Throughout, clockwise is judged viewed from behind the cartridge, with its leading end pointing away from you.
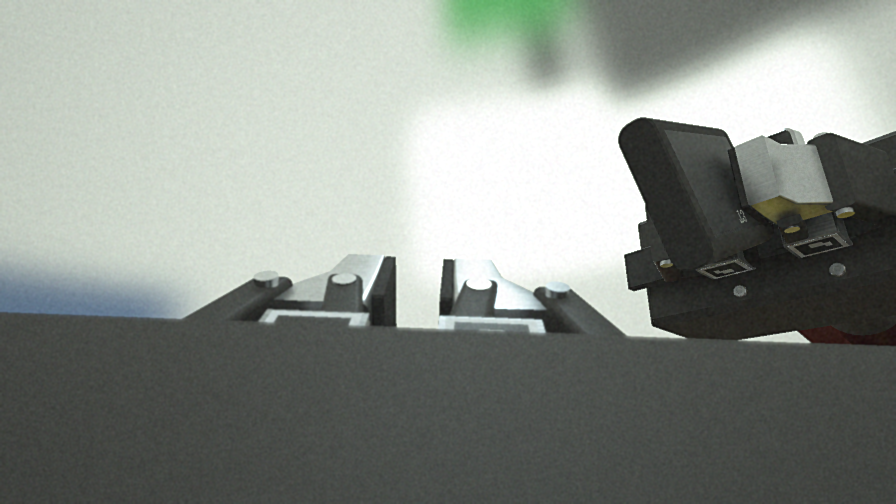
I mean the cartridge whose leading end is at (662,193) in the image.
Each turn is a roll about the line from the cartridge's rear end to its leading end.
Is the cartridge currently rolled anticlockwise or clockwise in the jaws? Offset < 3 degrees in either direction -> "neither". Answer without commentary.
clockwise
